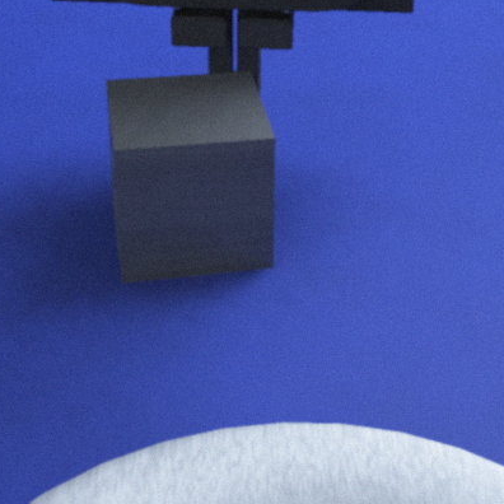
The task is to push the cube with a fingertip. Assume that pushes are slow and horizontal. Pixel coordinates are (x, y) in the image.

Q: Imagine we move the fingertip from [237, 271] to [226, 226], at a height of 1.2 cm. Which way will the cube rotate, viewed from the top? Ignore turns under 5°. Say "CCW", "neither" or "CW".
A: CCW

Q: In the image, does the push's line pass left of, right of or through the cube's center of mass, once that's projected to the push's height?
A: Right of it

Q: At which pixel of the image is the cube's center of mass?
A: [188, 173]

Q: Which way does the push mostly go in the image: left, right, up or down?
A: up
